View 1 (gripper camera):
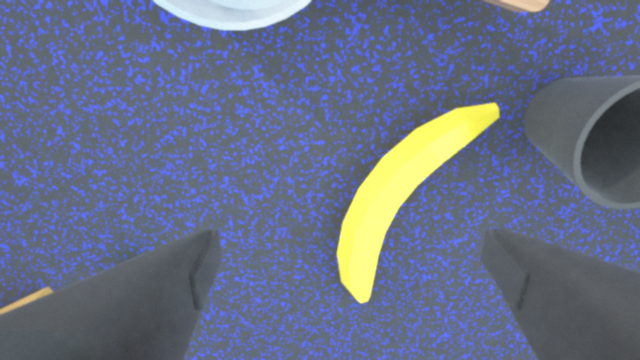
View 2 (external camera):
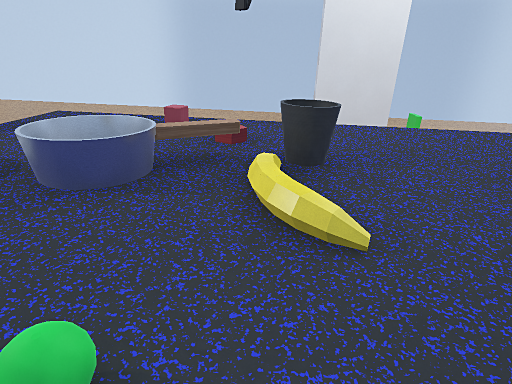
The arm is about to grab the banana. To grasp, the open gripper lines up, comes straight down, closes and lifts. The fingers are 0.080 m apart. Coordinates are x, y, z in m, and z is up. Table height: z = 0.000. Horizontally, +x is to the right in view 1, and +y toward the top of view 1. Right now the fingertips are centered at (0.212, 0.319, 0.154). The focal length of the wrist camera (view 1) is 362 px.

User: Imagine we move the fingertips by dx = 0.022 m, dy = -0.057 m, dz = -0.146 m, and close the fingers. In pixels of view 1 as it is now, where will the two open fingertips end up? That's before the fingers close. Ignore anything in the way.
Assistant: (307, 200) and (415, 200)

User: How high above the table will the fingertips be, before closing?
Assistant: 0.008 m

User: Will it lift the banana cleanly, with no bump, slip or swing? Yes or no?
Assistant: Yes
